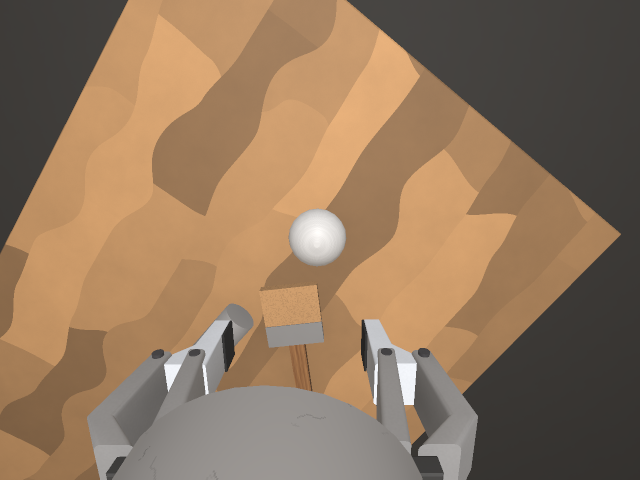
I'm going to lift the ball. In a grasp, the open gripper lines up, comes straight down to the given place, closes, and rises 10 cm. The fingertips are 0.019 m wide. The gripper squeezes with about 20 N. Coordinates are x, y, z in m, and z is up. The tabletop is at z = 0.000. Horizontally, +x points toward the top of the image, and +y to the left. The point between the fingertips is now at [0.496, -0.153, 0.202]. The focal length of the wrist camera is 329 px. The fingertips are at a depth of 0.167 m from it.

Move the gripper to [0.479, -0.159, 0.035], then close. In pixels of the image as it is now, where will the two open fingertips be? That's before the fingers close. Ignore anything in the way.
[284, 264] and [348, 263]

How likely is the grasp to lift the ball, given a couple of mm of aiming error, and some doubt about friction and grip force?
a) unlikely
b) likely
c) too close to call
c

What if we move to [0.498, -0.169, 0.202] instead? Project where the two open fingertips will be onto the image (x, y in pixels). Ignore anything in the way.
[266, 334] and [394, 333]

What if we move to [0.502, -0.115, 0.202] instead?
[159, 325] and [287, 325]

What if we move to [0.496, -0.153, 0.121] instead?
[261, 279] and [348, 278]

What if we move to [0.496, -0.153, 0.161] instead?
[250, 302] and [353, 301]
